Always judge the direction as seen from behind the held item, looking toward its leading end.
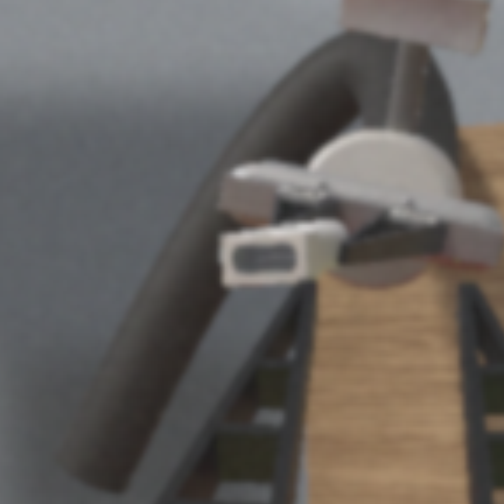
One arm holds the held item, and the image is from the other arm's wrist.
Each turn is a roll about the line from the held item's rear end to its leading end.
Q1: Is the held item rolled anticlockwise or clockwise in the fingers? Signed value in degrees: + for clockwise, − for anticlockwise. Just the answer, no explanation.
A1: 15
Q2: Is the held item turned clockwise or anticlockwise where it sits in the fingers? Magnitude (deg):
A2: clockwise, 15 deg
